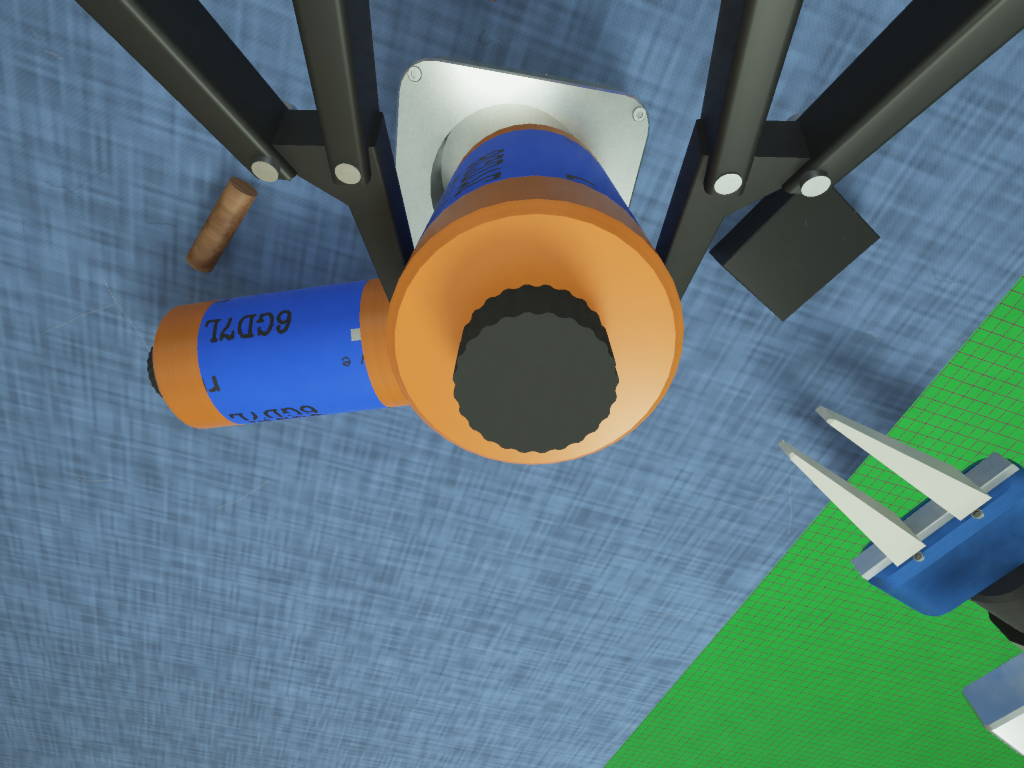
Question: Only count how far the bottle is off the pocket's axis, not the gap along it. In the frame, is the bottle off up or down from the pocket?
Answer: down
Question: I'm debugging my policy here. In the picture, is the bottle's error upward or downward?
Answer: Downward
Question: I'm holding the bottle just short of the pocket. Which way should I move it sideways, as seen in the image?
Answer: Left.
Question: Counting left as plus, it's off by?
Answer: -6.7 mm
